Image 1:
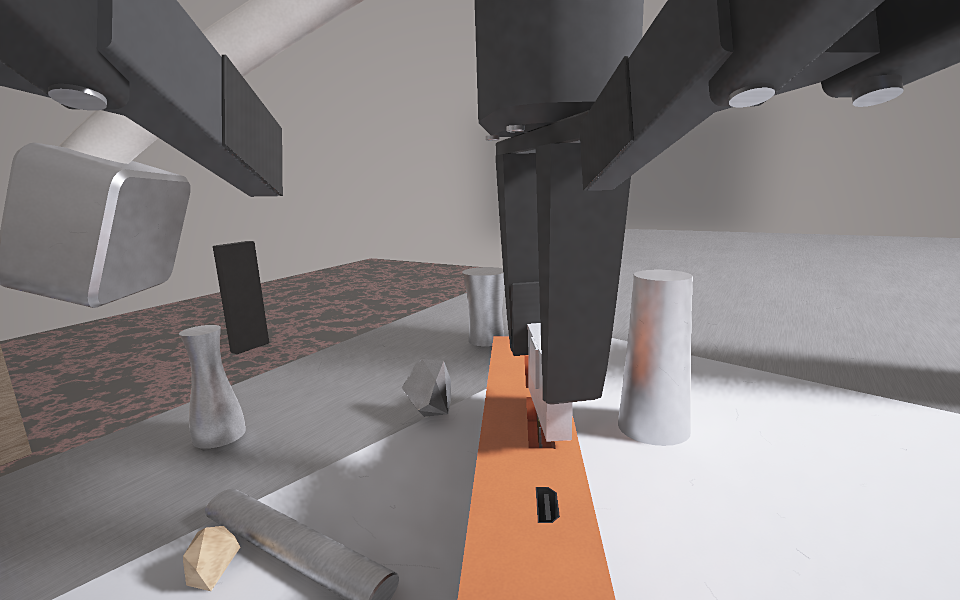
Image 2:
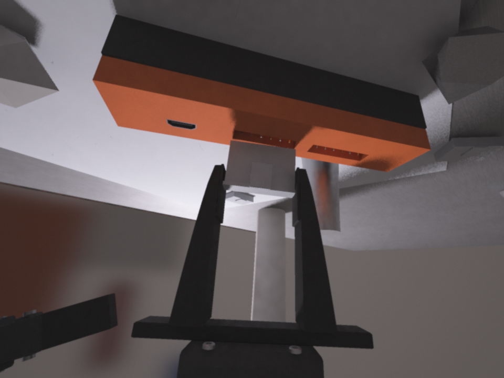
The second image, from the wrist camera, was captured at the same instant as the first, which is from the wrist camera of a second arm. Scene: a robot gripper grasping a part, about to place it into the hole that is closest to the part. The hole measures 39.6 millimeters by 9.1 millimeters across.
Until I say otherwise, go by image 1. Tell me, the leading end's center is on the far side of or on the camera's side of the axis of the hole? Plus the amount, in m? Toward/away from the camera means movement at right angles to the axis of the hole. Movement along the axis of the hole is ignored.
camera's side, 0.0009 m
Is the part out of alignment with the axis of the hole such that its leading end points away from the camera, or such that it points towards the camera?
away
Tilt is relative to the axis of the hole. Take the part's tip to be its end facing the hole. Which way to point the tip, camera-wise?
Toward the camera.
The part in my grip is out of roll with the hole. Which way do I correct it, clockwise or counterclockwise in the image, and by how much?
Clockwise, by 7°.
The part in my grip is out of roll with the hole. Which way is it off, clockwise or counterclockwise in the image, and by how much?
Counterclockwise, by 7°.
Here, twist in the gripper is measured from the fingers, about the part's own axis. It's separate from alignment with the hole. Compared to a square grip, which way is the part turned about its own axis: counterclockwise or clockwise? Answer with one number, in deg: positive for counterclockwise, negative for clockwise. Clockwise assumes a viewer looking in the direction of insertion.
-6
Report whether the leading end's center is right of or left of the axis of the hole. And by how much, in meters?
right, 0.0032 m
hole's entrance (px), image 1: (539, 420)
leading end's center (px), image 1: (547, 412)
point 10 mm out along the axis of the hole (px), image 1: (539, 395)
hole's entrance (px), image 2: (266, 140)
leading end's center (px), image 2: (262, 148)
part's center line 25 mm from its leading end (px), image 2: (259, 186)
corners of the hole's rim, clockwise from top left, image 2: (234, 129), (299, 142), (293, 149), (232, 138)
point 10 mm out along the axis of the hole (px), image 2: (265, 154)
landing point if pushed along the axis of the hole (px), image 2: (262, 142)
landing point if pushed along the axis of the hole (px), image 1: (547, 421)
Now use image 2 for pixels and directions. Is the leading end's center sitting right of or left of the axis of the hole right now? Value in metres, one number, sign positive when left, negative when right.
0.0018
